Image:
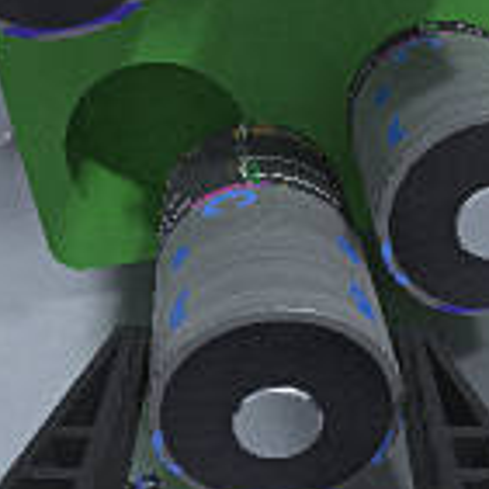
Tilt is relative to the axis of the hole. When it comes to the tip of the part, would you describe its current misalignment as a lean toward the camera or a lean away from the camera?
Away
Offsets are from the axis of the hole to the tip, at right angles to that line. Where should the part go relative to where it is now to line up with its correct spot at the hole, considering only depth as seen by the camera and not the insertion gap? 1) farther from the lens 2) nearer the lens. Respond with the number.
2
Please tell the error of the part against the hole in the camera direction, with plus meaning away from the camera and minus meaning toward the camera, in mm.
+9 mm
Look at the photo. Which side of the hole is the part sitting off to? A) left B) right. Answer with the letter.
B
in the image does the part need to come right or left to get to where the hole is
left
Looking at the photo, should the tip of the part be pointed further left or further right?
It should be pointed further right.
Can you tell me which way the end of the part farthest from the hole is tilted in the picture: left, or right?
Right
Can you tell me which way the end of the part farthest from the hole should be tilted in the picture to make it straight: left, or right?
Left
